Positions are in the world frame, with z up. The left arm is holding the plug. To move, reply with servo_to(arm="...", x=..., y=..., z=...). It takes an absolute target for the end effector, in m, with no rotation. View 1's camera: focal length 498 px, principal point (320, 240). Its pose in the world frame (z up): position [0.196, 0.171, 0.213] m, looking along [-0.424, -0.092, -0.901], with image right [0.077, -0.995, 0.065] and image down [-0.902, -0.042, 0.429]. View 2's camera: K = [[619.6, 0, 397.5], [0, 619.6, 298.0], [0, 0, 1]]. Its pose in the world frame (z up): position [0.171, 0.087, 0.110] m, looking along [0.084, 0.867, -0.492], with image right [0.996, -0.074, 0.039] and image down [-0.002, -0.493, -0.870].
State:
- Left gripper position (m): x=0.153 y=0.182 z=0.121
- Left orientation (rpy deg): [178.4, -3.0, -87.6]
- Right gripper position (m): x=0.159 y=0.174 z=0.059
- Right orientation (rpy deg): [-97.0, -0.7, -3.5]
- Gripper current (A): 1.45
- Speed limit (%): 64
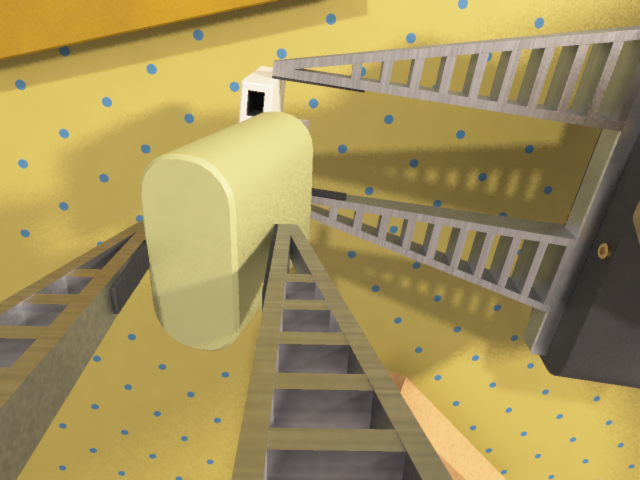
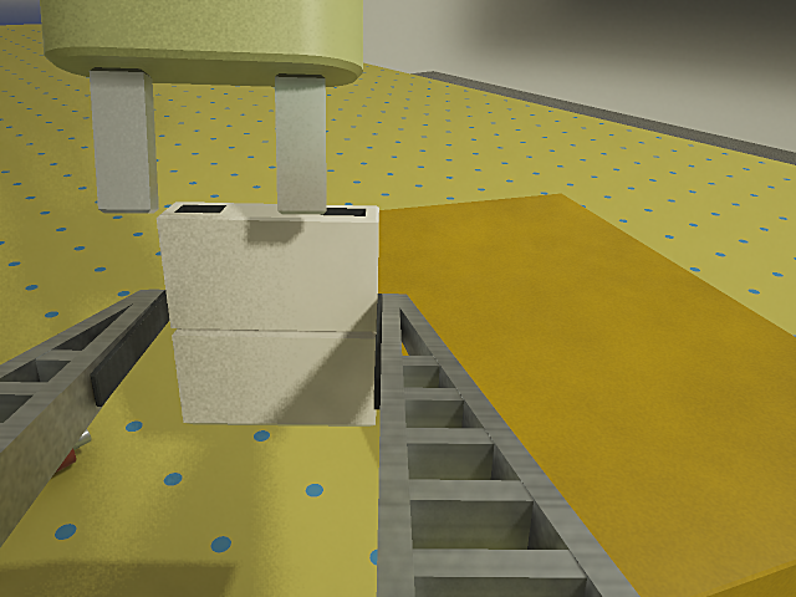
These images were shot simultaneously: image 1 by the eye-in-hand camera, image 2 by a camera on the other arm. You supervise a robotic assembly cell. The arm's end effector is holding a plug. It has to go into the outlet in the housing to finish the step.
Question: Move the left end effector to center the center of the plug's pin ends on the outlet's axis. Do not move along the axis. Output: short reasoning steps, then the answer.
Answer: Now at x=0.153 y=0.182 z=0.121
Move by x=0.005 y=0.014 z=-0.002
x: 0.153 + 0.005 = 0.158
y: 0.182 + 0.014 = 0.196
z: 0.121 - 0.002 = 0.119
Final answer: servo_to(arm="left", x=0.158, y=0.196, z=0.119)

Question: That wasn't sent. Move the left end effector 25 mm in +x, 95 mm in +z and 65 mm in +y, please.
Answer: servo_to(arm="left", x=0.178, y=0.247, z=0.216)
